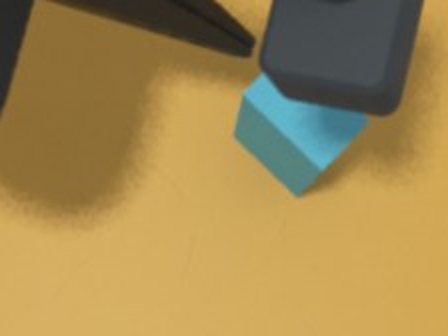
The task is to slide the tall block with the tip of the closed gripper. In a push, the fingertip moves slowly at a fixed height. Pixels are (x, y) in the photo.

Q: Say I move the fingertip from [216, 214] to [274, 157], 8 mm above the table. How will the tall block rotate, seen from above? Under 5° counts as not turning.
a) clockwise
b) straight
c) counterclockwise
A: b
